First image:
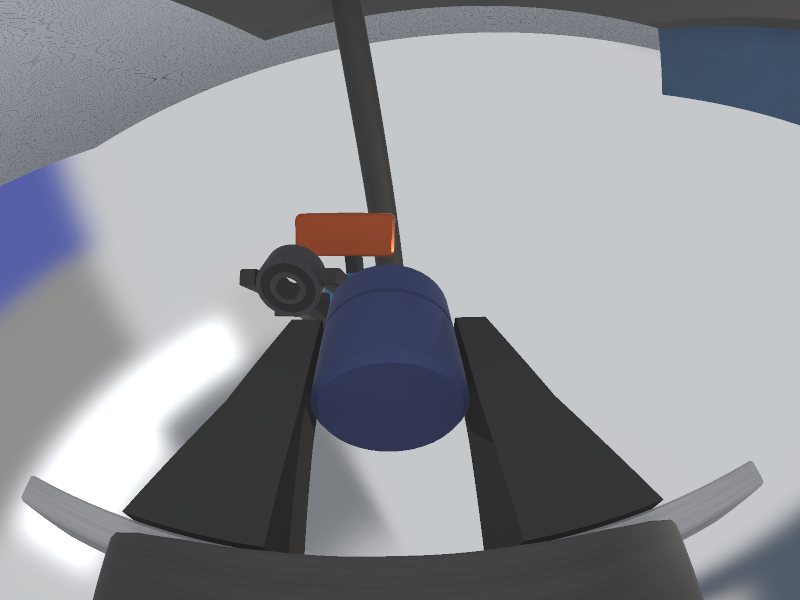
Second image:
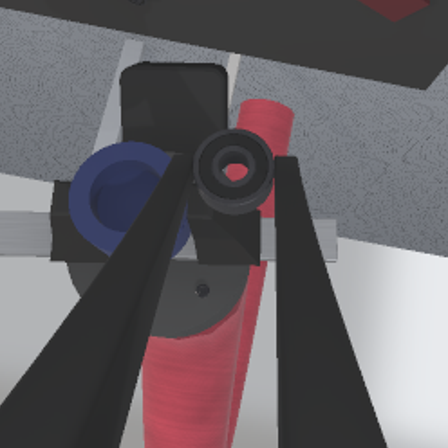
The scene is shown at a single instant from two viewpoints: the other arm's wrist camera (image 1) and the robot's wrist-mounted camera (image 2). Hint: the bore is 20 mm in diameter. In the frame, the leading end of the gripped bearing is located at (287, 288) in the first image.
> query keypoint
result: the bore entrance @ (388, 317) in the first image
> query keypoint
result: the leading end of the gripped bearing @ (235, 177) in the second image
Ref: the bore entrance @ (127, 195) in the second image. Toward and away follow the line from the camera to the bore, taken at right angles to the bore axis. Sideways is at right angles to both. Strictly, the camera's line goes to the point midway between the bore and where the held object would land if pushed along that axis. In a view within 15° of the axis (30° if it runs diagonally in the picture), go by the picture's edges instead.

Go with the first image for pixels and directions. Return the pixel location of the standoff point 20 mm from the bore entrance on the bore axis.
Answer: (388, 278)
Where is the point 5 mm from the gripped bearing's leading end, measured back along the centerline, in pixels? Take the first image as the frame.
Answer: (292, 279)
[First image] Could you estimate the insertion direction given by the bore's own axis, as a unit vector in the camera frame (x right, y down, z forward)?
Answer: [0.04, 0.56, -0.83]
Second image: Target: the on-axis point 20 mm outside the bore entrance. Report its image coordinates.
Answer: (111, 172)
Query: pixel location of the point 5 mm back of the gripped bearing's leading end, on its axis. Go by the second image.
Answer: (234, 171)
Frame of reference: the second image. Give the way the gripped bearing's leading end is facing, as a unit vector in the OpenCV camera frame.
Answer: [-0.02, 0.33, 0.94]
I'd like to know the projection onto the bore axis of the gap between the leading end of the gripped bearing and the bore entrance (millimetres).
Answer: 10.7
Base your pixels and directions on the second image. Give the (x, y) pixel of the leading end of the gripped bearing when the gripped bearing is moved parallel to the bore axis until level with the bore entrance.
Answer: (235, 188)
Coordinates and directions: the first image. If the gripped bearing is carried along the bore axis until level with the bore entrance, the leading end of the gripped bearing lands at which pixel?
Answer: (278, 310)
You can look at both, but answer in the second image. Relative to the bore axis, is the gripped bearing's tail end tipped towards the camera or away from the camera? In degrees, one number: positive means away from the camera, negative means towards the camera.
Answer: 1
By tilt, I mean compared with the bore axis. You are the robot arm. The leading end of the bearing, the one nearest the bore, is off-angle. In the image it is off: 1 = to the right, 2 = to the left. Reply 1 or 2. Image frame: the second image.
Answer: 1
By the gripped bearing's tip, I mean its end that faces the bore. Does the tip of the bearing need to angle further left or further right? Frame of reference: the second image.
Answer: Further left
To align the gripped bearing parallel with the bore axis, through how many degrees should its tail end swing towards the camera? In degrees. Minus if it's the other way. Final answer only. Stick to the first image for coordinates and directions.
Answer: -1
